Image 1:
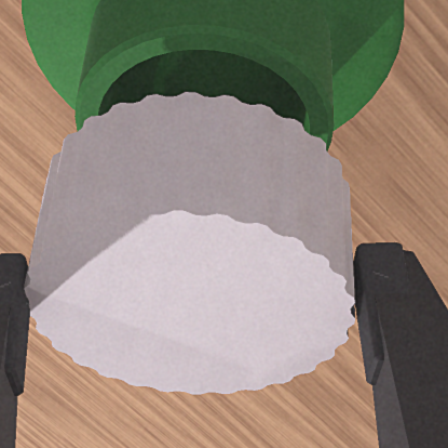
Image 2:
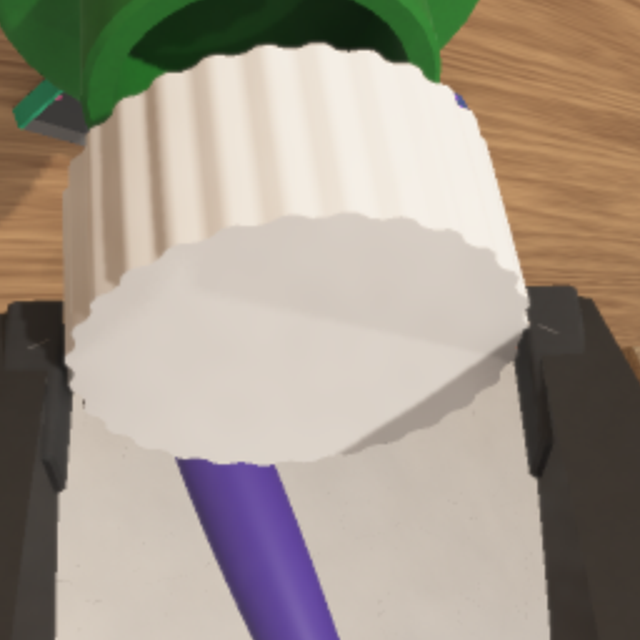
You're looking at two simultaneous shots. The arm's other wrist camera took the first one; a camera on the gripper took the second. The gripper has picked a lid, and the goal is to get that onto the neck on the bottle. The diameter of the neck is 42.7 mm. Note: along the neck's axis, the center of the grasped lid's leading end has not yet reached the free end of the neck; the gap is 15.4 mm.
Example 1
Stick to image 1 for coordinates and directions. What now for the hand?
It's lined up and straight, so slide it straight on.
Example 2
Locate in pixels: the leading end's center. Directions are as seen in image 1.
(197, 205)
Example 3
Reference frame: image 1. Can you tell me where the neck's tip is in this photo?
(203, 133)
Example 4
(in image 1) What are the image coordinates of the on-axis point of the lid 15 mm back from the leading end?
(191, 284)
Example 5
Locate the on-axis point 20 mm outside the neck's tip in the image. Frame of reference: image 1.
(195, 228)
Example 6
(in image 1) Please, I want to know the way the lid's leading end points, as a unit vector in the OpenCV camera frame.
[0.06, -0.82, 0.57]
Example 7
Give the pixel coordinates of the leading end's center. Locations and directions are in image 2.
(277, 198)
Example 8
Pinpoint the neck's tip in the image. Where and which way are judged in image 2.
(263, 96)
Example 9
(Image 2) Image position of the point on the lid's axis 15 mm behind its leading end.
(294, 312)
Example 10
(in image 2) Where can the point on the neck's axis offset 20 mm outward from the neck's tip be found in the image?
(282, 232)
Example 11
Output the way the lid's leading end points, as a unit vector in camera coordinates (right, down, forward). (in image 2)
[-0.12, -0.84, 0.52]
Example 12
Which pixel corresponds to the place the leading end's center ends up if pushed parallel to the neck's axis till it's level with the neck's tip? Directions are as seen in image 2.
(263, 96)
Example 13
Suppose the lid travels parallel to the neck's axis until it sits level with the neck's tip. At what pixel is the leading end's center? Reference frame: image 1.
(203, 133)
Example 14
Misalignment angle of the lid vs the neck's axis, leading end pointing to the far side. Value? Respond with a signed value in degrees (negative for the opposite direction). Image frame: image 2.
0
